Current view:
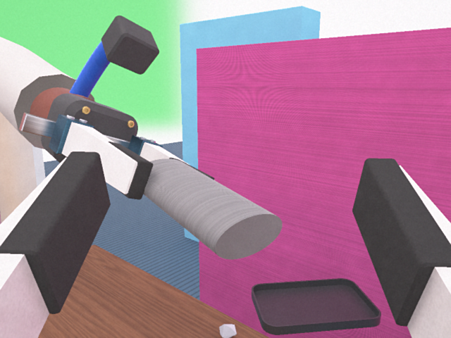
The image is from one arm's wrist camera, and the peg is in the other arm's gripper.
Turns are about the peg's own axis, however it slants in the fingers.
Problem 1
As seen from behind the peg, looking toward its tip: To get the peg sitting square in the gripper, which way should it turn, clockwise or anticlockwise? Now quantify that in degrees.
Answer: Anticlockwise, 20 degrees

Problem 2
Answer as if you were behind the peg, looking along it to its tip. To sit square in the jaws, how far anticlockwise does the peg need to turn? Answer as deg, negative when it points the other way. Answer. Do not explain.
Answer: 20
